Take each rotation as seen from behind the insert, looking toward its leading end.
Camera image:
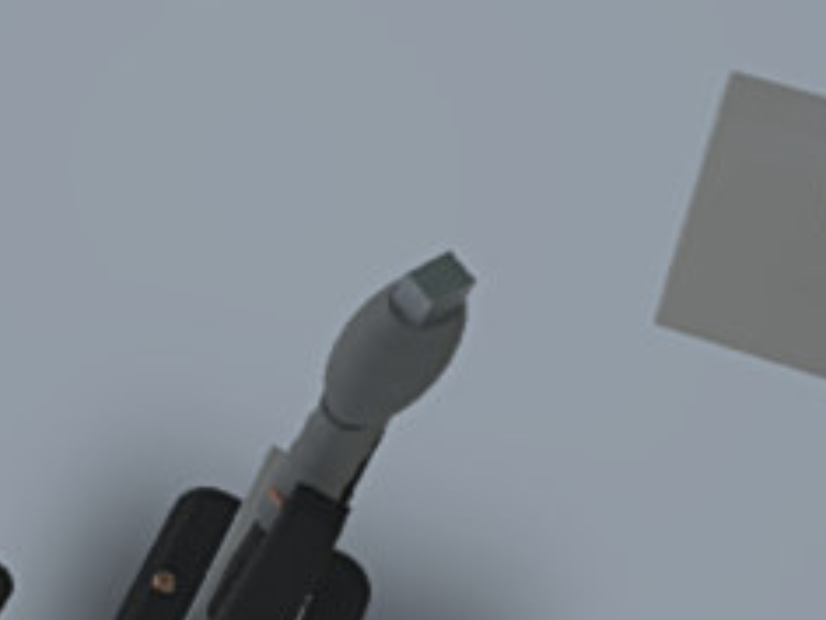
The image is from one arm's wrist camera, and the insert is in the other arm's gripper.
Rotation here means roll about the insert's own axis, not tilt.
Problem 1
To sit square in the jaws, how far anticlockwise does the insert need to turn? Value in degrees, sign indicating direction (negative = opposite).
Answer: -29
